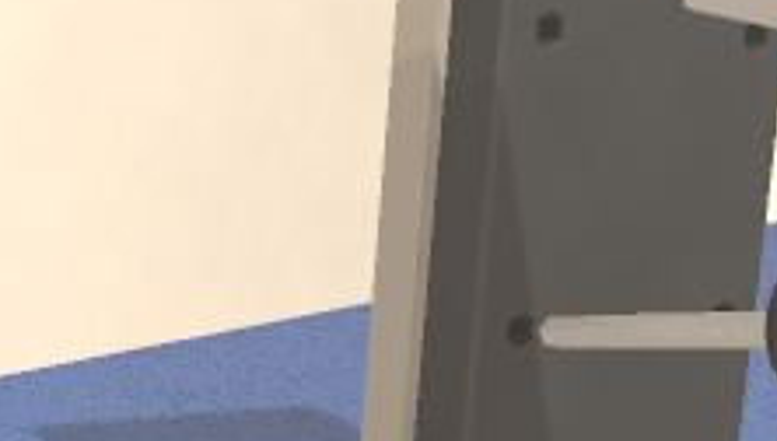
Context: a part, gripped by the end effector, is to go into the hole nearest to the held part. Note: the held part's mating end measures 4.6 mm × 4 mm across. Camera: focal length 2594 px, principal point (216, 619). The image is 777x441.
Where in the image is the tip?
(551, 332)
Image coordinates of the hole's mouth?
(521, 330)
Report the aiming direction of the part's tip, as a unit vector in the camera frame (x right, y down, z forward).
[-0.42, -0.09, 0.90]
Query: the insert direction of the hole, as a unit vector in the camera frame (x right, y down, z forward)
[-0.58, -0.26, 0.77]
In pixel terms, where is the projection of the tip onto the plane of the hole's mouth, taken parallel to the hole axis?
(524, 325)
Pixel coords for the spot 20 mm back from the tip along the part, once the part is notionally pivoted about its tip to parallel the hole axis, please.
(650, 357)
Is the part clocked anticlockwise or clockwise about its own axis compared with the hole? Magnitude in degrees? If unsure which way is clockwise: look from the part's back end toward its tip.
Hard to tell from this view: somewhere between 7.0° clockwise and 29.0° anticlockwise. I'd look again from closer, or from another side.
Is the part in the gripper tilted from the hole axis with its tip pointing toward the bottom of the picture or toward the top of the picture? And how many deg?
8.0° down
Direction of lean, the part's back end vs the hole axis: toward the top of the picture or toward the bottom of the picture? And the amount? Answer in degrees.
8.0° up
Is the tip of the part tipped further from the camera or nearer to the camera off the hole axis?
Further
